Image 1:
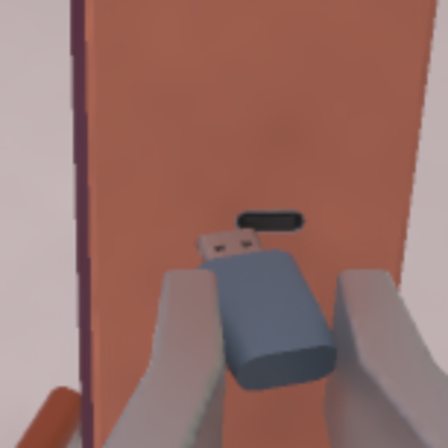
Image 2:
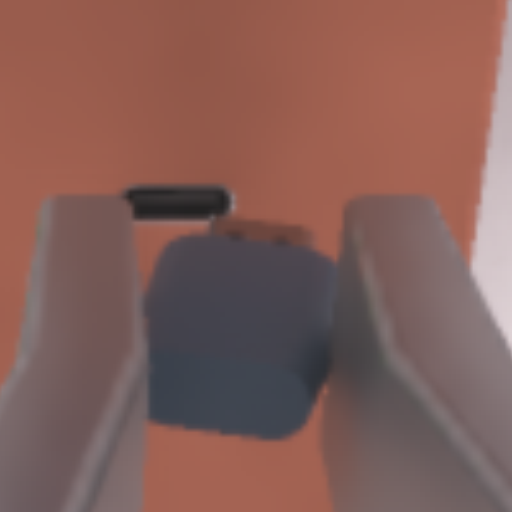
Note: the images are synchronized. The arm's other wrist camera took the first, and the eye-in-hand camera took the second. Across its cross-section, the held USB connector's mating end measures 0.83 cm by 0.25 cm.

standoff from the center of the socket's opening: 4 mm
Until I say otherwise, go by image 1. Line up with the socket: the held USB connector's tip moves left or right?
right
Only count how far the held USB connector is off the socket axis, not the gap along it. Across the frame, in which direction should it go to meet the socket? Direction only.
right
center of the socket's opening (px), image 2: (175, 202)
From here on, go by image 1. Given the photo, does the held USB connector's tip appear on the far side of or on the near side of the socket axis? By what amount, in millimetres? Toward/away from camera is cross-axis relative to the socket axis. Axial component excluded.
1 mm to the near side
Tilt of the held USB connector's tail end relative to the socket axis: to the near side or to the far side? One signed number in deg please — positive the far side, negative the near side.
10
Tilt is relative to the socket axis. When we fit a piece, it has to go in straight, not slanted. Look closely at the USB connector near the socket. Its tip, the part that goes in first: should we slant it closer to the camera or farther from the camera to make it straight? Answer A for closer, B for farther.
B
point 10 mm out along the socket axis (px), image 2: (186, 277)
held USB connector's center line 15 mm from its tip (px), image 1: (261, 313)
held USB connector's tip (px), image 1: (224, 237)
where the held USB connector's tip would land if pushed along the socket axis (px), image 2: (256, 204)
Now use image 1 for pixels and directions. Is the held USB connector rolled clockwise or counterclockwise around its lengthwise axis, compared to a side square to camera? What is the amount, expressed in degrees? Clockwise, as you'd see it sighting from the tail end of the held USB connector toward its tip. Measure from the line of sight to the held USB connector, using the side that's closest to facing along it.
23 deg clockwise
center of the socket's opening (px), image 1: (269, 221)
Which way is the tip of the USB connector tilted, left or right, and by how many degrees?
Left, 12 degrees
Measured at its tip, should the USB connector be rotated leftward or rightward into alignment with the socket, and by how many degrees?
Rightward, 12°
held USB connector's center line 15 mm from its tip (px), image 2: (235, 327)
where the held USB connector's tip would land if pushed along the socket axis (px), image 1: (222, 220)
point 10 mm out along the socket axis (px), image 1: (277, 262)
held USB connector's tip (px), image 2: (262, 234)
